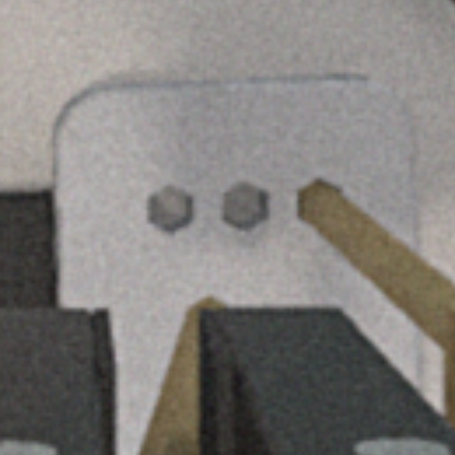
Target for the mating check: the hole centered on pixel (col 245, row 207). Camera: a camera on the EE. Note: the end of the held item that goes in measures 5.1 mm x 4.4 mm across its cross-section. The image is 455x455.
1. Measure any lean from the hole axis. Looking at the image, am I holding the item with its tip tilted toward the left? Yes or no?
No
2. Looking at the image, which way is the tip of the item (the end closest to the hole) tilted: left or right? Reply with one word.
right
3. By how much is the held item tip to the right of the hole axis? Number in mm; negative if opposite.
-6.9
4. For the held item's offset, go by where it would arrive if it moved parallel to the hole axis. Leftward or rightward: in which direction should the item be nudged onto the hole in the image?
Rightward
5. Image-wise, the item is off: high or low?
Low
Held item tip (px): (209, 319)
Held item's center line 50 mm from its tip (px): (178, 435)
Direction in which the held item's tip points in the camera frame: [0.13, -0.14, 0.98]
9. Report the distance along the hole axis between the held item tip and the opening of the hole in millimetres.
Hard to tell when looking along the axis: roughly 8 to 34 mm. A side view would settle it.
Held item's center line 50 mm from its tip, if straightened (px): (285, 444)
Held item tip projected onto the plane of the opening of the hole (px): (183, 275)
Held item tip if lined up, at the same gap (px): (279, 243)
